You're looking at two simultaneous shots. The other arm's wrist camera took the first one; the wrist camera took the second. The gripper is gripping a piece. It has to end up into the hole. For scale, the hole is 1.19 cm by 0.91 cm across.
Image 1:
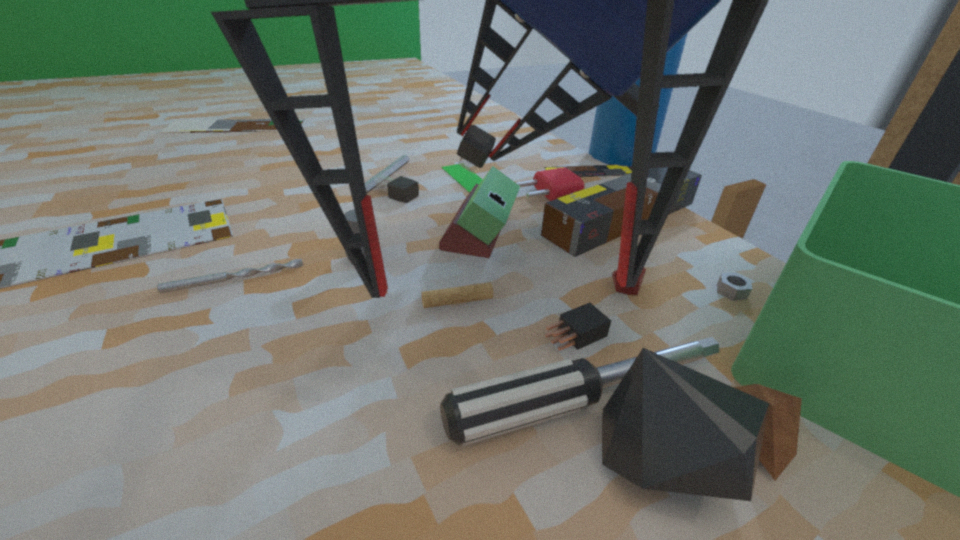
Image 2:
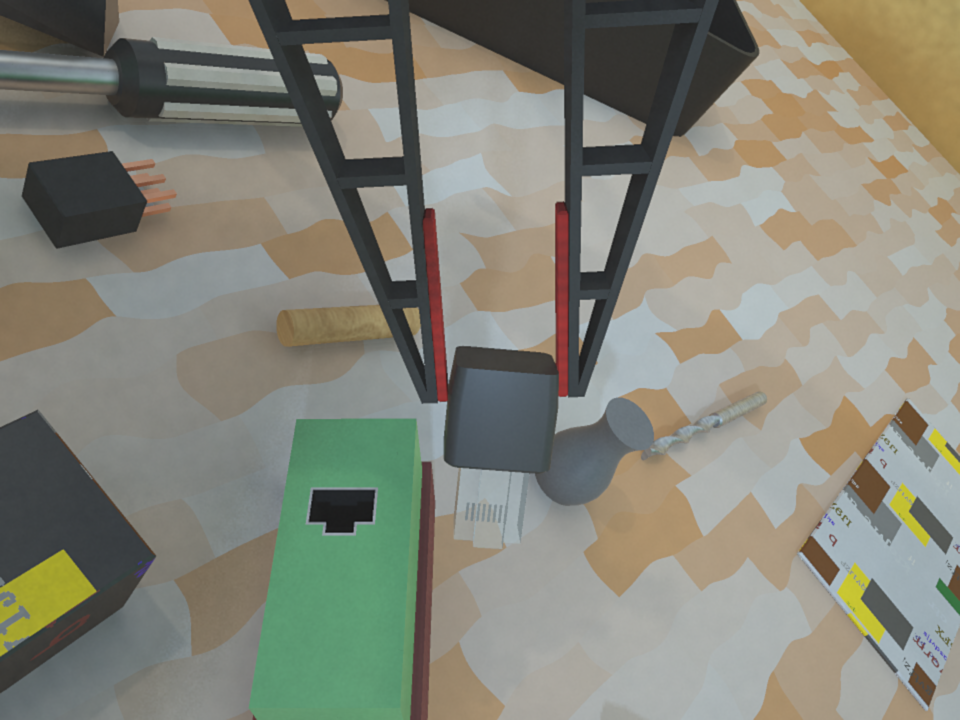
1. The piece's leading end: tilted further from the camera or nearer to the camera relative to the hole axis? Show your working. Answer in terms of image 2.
Leading end at (486, 533)
30 mm back along its center line: (504, 372)
If it were straight, that would be at (485, 439)
The difference has a component of 82.5 px further from the camera
At about 5.2 px/mm, that's 82.5 / 5.2 = 15.9 mm
Its rear end leans asin(15.9 / 30) = 32° that way, so its leading end points nearer to the camera
=> Nearer

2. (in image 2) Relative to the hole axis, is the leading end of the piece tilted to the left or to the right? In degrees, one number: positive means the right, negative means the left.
-12

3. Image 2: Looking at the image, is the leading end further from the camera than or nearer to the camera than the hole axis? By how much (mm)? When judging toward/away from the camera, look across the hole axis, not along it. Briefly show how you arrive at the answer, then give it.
Image 2: leading end at (486, 533), hole at (342, 505)
Image 1: leading end at (468, 165), hole at (497, 199)
Let g be the gap along the axis, d the offset away from image 2's camera, and s the offset to the right in image 2
s ≈ 25.0 mm
In image 2 it looks -11.8 mm out along the axis: 0.51 g + 0.85 d - 0.13 s = -11.8
In image 1 it looks 5.4 mm out along the axis: 0.88 g - 0.45 d - 0.13 s = 5.4
Solving: g = 3.6 mm, d = -12.2 mm
=> 12.2 mm nearer
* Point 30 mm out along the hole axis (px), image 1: (524, 163)
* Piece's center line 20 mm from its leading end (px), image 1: (475, 149)
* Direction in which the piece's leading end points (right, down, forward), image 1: [-0.23, 0.25, 0.94]
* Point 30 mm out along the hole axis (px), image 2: (317, 412)
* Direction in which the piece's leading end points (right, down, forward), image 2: [-0.10, 0.95, 0.29]
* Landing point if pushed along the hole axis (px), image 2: (486, 542)
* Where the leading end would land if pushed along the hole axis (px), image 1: (465, 169)

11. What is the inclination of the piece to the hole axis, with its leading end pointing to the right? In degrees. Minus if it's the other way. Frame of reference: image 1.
4

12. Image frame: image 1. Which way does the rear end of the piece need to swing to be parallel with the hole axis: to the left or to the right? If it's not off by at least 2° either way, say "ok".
Right
